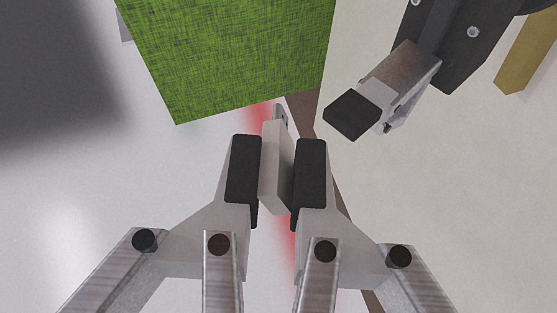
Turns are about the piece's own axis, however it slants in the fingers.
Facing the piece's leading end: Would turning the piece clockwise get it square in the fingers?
no
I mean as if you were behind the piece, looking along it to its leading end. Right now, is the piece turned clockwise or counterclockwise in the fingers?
counterclockwise
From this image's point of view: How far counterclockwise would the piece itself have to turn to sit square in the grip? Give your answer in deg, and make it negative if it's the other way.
-19.5
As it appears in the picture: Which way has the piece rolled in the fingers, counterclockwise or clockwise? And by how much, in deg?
19.5 degrees counterclockwise
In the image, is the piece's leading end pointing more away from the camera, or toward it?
away
